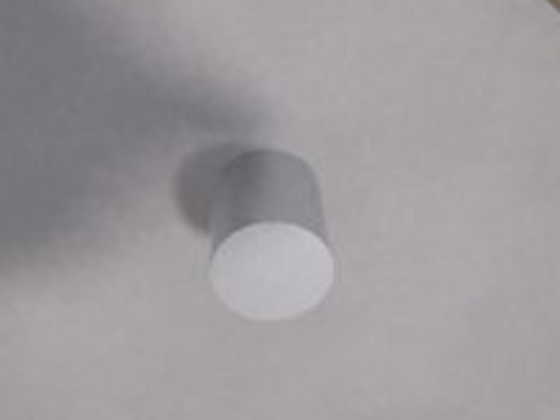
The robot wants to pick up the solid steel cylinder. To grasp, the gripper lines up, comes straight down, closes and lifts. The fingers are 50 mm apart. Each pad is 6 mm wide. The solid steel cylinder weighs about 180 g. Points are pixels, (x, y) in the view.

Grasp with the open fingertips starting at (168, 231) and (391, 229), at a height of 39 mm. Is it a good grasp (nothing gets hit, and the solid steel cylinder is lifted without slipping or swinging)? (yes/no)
no
